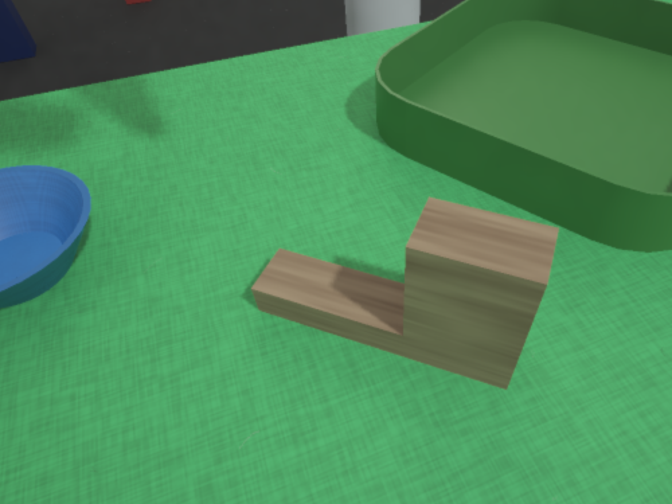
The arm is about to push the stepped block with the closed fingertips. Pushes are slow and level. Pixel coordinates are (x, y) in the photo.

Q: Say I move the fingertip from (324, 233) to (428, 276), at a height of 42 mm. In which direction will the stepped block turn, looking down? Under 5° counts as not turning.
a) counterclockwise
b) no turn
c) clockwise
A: b
